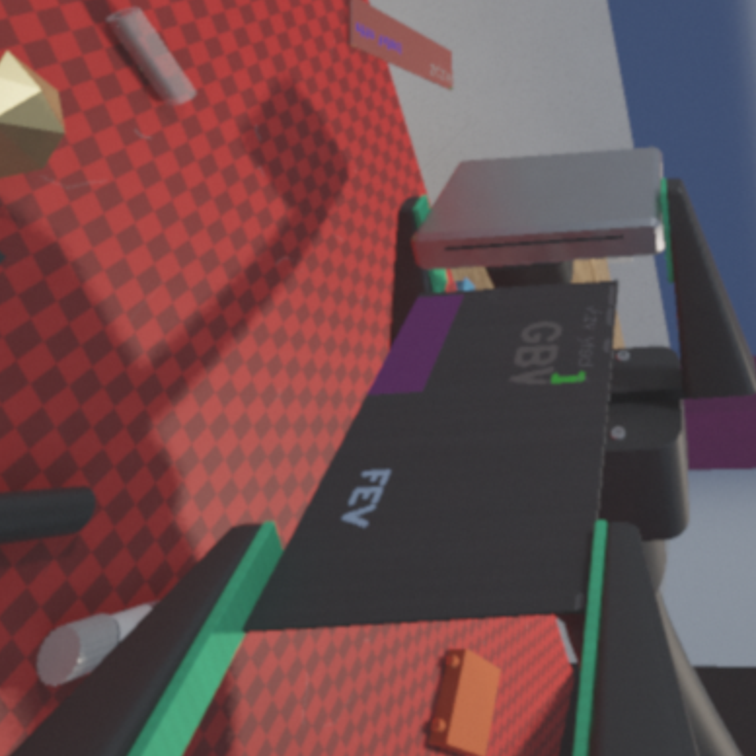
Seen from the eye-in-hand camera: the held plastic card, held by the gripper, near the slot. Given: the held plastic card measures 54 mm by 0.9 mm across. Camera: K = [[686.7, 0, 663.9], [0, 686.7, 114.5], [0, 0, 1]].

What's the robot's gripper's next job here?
It's lined up and straight, so guide it straight in.
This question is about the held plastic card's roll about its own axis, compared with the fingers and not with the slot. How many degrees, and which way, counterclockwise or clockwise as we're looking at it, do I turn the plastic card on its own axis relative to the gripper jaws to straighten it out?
5 degrees clockwise
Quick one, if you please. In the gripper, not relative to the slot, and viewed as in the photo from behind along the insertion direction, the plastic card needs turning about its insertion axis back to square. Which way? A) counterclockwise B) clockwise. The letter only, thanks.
B
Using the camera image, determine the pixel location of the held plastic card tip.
(519, 287)
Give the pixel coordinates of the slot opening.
(533, 242)
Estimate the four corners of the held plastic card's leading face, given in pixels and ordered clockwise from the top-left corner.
(425, 292), (613, 279), (614, 282), (426, 295)
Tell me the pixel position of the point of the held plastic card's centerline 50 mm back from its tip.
(473, 435)
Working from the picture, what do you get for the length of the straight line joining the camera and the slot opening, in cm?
21.4 cm
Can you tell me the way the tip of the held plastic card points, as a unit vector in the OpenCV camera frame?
[-0.01, -0.37, 0.93]
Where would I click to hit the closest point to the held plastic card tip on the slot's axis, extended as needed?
(519, 287)
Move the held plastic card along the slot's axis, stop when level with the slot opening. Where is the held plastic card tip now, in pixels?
(533, 242)
